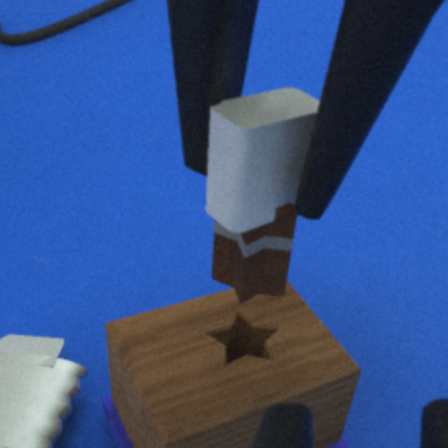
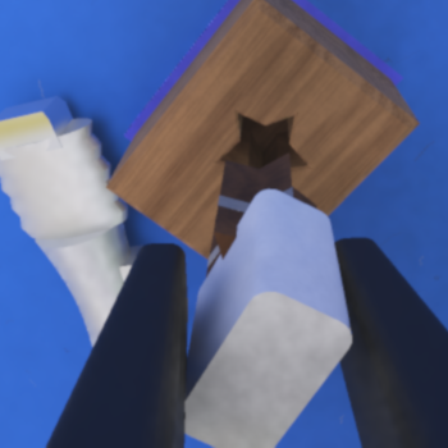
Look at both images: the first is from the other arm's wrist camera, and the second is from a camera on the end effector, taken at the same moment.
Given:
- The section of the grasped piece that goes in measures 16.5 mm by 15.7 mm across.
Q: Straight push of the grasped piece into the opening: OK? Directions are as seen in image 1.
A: No. Twist the grasped piece 11.0° clockwise, as seen from its rear end. Then guide it straight in.

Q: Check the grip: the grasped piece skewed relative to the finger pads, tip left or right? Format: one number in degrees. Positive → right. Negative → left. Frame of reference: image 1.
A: 5.8
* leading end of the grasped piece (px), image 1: (250, 281)
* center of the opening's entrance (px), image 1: (244, 338)
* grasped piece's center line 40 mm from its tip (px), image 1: (269, 111)
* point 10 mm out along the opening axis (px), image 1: (247, 307)
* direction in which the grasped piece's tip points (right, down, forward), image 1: [-0.15, 0.76, 0.63]
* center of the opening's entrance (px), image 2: (264, 150)
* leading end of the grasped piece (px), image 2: (263, 194)
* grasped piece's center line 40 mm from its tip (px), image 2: (260, 374)
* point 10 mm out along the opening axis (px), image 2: (263, 173)
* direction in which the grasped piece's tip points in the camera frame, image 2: [0.10, -0.35, 0.93]
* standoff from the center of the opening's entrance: 18.0 mm
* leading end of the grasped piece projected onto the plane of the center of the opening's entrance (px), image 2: (264, 150)
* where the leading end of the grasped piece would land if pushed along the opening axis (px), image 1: (244, 338)

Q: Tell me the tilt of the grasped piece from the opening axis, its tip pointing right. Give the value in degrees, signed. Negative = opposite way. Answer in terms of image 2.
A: -0.1
